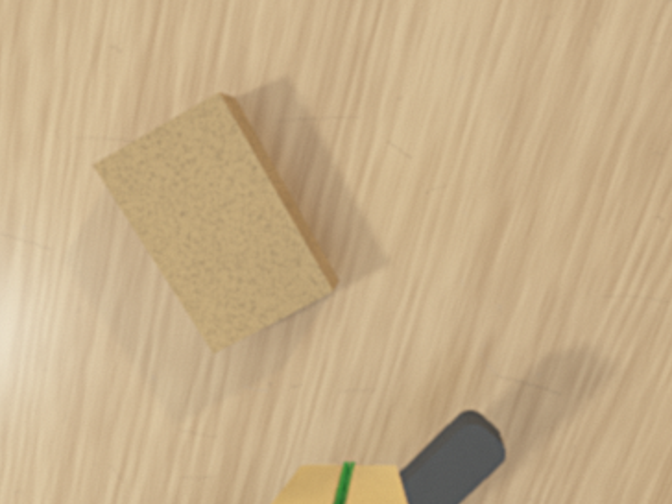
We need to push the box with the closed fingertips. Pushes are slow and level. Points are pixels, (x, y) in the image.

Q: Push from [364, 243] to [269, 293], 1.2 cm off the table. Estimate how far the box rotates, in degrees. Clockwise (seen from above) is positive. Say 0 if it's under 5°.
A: 30
